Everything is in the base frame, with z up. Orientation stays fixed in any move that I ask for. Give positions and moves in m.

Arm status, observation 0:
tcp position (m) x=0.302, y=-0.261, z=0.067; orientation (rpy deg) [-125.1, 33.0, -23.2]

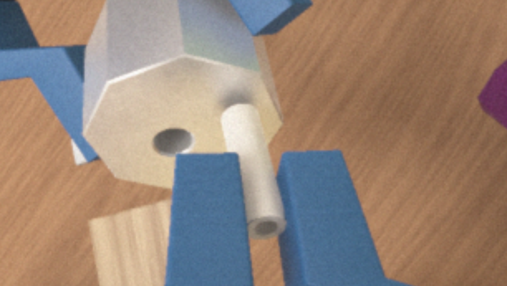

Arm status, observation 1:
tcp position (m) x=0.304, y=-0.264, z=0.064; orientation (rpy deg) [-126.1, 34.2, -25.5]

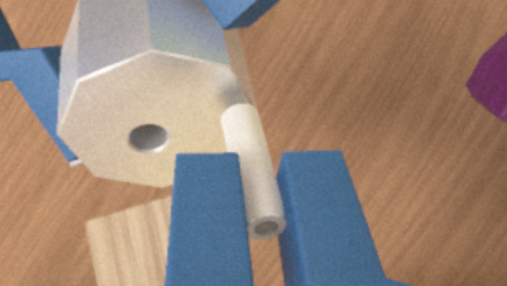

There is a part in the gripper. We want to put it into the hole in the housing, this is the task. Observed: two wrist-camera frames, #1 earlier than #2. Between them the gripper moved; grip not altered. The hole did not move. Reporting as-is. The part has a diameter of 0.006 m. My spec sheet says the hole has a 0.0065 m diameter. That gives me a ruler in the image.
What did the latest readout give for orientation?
[-126.1, 34.2, -25.5]
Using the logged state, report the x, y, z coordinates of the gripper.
x=0.304, y=-0.264, z=0.064
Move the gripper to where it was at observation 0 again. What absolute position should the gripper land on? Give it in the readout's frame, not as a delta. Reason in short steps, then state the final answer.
Now at x=0.304, y=-0.264, z=0.064
Move by x=-0.002, y=0.003, z=0.003
x: 0.304 - 0.002 = 0.302
y: -0.264 + 0.003 = -0.261
z: 0.064 + 0.003 = 0.067
Answer: x=0.302, y=-0.261, z=0.067
